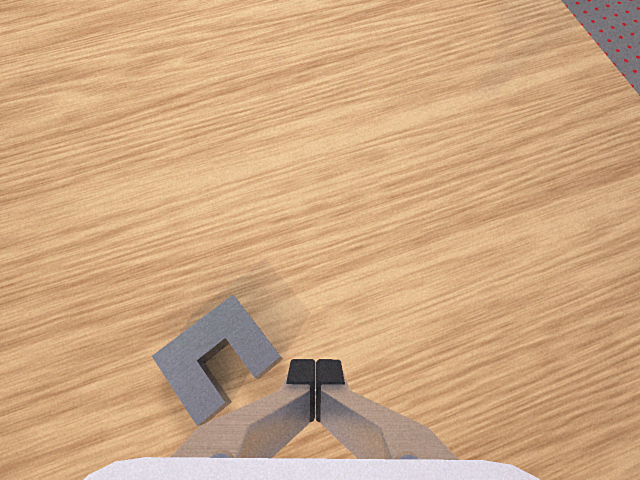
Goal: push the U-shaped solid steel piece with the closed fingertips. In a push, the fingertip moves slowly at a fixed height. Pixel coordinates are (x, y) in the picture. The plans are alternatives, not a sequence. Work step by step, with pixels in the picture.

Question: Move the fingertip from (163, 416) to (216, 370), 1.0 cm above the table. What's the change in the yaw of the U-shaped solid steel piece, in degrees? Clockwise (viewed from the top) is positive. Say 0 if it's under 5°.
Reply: Center of mass: (217, 354)
Looking along the push, its line passes 0.9 cm right of the center of mass.
Pushing on the right turns it counterclockwise.
Answer: -17

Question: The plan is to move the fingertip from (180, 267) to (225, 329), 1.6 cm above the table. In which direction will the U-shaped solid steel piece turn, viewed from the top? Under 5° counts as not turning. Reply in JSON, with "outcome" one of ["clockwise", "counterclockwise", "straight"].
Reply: Center of mass: (217, 354)
Looking along the push, its line passes 1.6 cm left of the center of mass.
Pushing on the left turns it clockwise.
Answer: {"outcome": "clockwise"}

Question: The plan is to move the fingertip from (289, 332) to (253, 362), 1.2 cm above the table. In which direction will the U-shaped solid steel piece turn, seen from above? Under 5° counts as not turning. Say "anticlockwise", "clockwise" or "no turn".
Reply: Center of mass: (217, 354)
Looking along the push, its line passes 2.2 cm left of the center of mass.
Pushing on the left turns it clockwise.
Answer: clockwise

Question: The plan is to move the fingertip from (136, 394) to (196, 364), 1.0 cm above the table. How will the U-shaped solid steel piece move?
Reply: Center of mass: (217, 354)
The line of the push goes through the center of mass.
That leaves almost no lever to turn it.
Answer: It slides along with almost no turn.

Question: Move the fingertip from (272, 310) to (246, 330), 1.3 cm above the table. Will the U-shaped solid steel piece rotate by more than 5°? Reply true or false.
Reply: Center of mass: (217, 354)
The line of the push goes through the center of mass.
That leaves almost no lever to turn it.
Answer: false
